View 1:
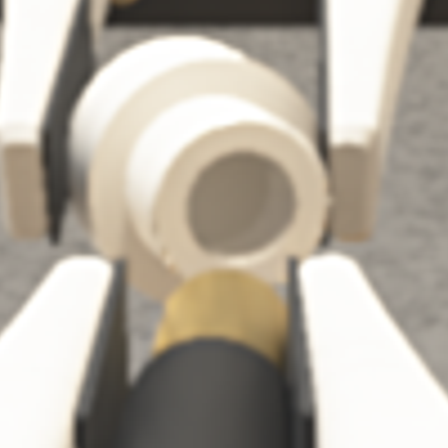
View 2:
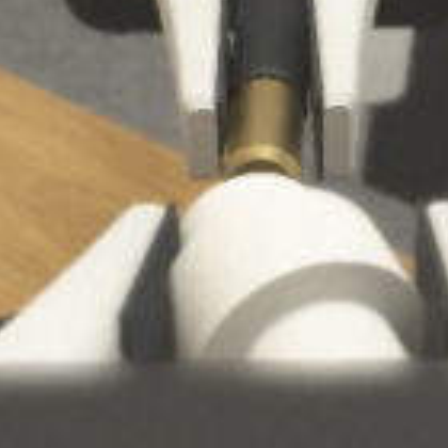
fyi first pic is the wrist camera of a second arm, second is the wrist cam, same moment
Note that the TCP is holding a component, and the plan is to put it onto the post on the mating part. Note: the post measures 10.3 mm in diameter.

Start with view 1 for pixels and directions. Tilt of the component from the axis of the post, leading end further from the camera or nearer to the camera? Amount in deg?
4 deg nearer
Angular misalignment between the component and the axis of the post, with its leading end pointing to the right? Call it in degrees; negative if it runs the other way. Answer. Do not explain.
19
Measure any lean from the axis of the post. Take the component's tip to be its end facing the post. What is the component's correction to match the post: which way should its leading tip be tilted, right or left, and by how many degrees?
Left, 19 degrees
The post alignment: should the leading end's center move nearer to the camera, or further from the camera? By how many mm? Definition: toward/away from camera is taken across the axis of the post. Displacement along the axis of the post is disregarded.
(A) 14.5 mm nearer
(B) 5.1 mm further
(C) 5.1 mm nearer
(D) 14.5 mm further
B
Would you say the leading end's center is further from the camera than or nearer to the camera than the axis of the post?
nearer
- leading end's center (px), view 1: [241, 207]
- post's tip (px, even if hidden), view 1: [226, 325]
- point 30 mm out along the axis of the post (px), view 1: [242, 232]
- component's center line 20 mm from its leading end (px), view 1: [185, 166]
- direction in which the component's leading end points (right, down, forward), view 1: [0.30, 0.22, -0.93]
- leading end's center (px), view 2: [248, 238]
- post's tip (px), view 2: [261, 185]
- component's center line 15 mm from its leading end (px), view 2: [291, 321]
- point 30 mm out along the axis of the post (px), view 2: [249, 338]
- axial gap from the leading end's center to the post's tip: 19.1 mm
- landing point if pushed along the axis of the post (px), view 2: [256, 149]
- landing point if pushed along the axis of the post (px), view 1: [231, 263]
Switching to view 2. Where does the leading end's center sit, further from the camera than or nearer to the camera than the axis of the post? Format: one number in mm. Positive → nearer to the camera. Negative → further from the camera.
5.1
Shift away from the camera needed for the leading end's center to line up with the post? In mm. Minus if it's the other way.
5.1
